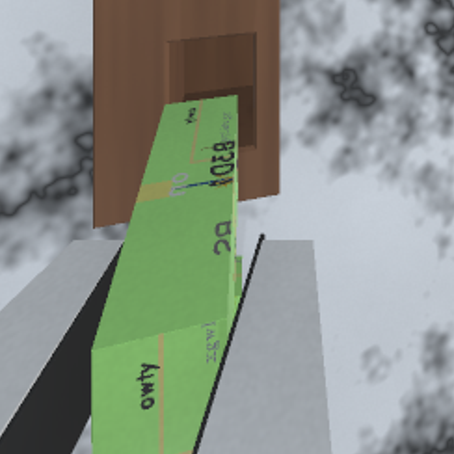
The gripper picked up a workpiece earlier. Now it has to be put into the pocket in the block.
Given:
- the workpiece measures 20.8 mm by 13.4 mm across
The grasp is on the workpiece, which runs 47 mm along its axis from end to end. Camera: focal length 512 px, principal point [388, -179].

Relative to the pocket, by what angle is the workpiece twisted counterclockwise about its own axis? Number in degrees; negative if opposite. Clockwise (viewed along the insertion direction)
0
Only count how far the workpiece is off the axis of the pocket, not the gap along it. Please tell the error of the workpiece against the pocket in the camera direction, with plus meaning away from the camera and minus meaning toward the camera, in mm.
+5.2 mm
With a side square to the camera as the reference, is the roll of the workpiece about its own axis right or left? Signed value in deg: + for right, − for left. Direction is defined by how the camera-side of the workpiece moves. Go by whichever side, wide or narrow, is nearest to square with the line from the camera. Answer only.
-8
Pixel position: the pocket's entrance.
[211, 96]
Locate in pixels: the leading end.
[202, 152]
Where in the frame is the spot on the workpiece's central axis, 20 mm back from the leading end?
[190, 231]
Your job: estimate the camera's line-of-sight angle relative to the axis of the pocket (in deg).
27
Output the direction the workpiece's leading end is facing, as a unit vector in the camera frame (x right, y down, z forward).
[-0.26, 0.00, 0.97]
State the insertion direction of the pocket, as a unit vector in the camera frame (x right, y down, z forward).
[-0.26, 0.00, 0.97]
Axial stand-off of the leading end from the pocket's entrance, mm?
10.8 mm
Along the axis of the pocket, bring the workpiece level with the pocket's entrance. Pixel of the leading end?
[206, 120]
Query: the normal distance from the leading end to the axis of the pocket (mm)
5.2
